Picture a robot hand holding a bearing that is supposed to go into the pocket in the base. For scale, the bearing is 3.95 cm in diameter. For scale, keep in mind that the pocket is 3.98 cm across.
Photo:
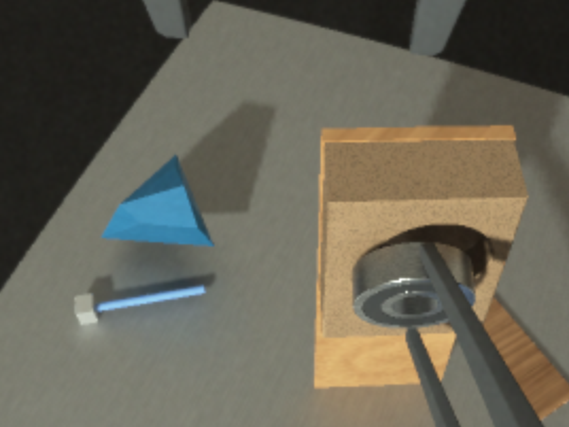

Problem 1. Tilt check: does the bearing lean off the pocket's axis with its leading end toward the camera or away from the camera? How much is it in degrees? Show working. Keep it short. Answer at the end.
Leading end at [411, 271]
10 mm back along its center line: [414, 298]
If it were straight, that would be at [415, 297]
The difference has a component of 1.9 px away from the camera
At about 1.6 px/mm, that's 1.9 / 1.6 = 1.2 mm
Its back end leans asin(1.2 / 10) = 7° that way, so its leading end points toward the camera
=> toward, 7°
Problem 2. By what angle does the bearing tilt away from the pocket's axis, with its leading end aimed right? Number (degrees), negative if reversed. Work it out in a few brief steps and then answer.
Leading end at [411, 271]
10 mm back along its center line: [414, 298]
If it were straight, that would be at [415, 297]
The difference has a component of 1.4 px left
At about 3.12 px/mm, that's 1.4 / 3.12 = 0.4 mm
Its back end leans asin(0.4 / 10) = 2° that way, so its leading end points right
=> +2
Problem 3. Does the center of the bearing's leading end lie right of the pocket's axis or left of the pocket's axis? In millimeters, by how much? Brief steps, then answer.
Leading end at [411, 271], pocket at [433, 261]
Gap along the axis ≈ 3.2 mm
Pushed straight in, it lands at [410, 262]
Its miss has a component of 22.2 px left
Scale that way ≈ 3.04 px/mm
Offset = 22.2 / 3.04 = 7.3 mm
=> left, 7.3 mm
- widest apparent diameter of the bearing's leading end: 120 px
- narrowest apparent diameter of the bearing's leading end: 53 px
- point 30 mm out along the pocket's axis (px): [444, 341]
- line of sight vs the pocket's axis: 57°
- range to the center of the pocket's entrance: 27.3 cm
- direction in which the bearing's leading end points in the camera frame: [-0.01, -0.85, 0.53]
